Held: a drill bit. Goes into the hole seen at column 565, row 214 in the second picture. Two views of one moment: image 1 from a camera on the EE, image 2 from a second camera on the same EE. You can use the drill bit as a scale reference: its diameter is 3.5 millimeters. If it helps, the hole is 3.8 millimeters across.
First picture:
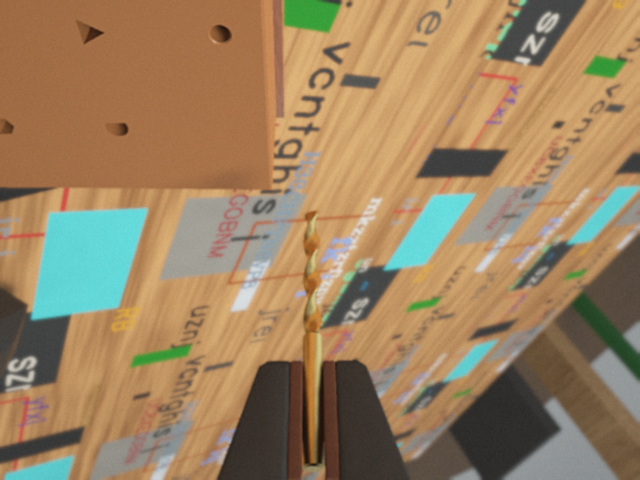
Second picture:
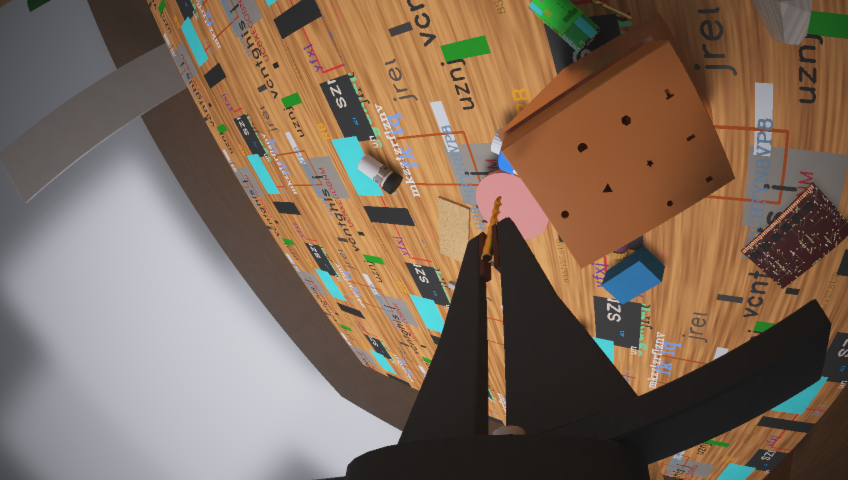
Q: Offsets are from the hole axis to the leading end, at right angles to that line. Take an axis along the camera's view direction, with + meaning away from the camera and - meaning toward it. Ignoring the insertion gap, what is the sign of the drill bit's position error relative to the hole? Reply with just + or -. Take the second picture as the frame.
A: -
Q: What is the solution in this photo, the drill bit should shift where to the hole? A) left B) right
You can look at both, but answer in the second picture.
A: B
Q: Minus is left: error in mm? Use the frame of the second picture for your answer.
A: -31 mm
